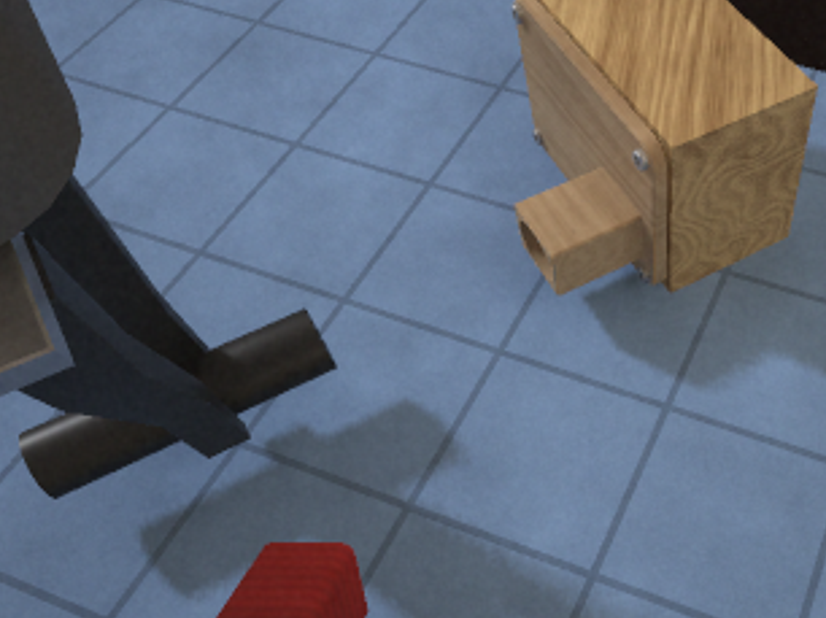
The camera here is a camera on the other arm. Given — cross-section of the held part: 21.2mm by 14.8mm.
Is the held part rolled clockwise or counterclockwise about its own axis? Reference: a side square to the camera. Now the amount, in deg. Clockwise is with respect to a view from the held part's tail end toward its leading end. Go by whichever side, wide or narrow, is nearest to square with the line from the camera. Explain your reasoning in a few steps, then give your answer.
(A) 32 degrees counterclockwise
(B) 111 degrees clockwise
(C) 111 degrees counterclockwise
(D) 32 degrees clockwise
Across its leading end, its midline runs from (306, 310) to (335, 365)
Square to the camera, that would run from (303, 305) to (338, 369)
So it's rolled about 32° counterclockwise
Answer: A
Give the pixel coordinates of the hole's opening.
(536, 250)
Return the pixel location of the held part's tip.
(321, 338)
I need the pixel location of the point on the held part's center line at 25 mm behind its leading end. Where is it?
(237, 376)
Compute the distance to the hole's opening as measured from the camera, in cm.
26.4 cm
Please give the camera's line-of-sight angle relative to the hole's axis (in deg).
78
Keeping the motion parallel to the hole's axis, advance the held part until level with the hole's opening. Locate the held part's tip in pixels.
(531, 245)
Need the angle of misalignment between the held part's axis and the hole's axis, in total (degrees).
1
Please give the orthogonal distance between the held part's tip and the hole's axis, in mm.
3.8
